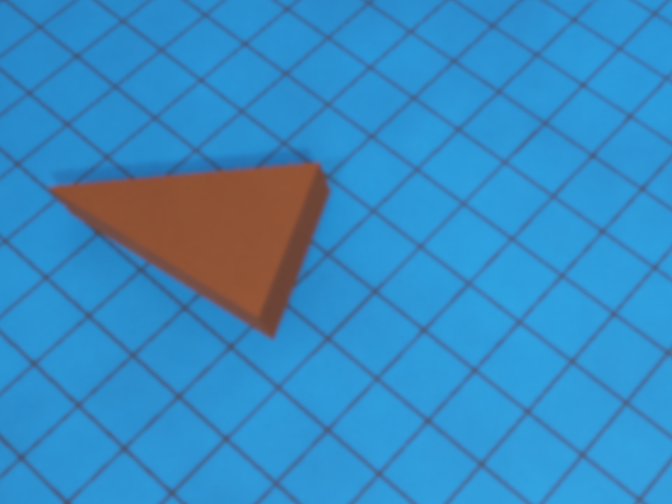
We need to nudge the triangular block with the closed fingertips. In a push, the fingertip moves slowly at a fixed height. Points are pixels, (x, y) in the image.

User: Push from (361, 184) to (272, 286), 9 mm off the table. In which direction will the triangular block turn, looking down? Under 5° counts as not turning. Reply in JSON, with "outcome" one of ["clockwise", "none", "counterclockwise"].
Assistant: {"outcome": "clockwise"}
